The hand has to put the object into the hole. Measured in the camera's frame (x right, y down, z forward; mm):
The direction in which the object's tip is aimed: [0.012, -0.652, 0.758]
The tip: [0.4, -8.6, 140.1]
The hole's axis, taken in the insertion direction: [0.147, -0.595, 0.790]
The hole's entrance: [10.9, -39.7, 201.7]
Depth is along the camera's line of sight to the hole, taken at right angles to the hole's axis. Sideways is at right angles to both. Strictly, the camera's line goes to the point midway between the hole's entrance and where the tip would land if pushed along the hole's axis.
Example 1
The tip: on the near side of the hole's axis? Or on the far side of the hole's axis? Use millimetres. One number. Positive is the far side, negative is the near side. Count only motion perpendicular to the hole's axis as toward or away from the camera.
-12
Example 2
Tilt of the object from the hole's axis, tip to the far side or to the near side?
Near side
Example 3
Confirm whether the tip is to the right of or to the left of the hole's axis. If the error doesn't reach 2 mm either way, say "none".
Left
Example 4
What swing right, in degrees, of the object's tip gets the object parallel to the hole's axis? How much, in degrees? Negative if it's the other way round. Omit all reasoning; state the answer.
8
